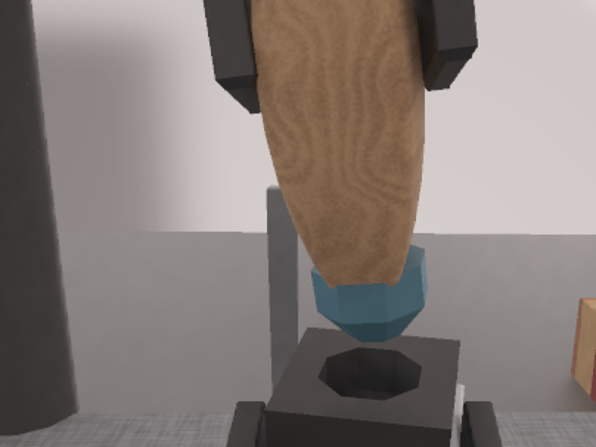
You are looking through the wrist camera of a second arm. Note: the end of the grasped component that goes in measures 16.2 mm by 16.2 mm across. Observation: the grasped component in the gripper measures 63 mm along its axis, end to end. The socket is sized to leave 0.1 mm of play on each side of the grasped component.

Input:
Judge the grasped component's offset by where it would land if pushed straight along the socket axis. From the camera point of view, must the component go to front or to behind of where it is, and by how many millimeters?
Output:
To behind, 3.0 mm
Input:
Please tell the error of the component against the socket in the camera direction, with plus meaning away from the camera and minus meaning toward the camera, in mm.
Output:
-3.0 mm
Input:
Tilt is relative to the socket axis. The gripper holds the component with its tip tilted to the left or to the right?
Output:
The tip is tilted to the right.
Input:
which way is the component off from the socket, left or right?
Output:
right
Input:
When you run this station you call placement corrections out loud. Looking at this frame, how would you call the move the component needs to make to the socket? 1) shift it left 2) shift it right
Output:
1
